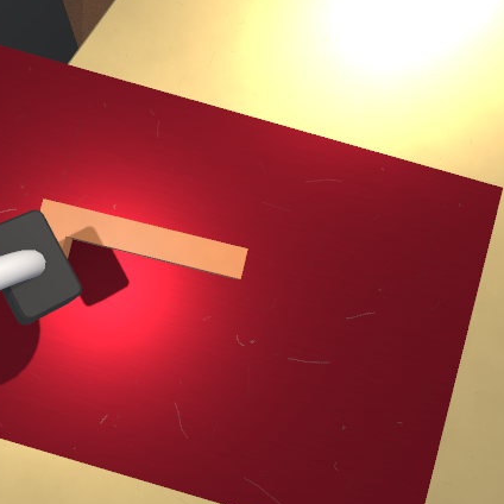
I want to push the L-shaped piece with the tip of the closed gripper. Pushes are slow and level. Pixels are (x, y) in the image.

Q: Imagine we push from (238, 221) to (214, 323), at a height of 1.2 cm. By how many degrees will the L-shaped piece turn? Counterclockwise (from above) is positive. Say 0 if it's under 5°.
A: -28

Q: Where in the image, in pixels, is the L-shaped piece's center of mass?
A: (116, 247)

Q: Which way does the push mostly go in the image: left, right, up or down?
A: down
